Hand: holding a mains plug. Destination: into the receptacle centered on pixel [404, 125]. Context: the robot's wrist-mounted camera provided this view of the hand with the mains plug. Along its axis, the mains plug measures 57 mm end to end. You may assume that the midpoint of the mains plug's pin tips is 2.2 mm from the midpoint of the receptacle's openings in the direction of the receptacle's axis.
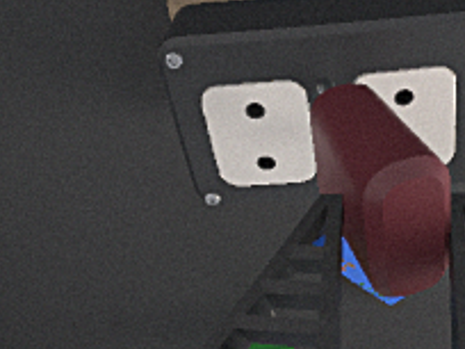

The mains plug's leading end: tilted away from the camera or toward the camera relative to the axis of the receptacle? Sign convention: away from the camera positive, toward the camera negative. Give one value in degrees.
8

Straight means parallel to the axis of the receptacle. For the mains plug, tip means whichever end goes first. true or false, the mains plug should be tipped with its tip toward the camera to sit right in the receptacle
true

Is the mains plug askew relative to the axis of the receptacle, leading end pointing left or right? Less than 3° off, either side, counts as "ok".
left

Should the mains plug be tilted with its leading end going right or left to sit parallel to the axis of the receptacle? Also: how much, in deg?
right, 16°

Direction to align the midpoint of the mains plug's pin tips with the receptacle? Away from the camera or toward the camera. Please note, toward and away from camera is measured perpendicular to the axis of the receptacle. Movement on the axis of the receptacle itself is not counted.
away

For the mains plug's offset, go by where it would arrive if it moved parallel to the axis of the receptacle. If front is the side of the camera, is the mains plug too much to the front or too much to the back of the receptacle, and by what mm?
Too much to the front, 8.6 mm.

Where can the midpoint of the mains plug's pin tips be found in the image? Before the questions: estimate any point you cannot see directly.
[327, 116]

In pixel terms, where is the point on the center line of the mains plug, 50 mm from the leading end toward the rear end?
[401, 220]

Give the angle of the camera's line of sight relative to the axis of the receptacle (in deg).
38°

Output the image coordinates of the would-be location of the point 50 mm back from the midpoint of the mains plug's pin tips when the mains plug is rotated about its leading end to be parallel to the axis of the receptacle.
[336, 261]

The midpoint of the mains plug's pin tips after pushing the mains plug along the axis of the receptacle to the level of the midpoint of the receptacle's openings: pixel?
[326, 111]

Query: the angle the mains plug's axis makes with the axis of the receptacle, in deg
18°
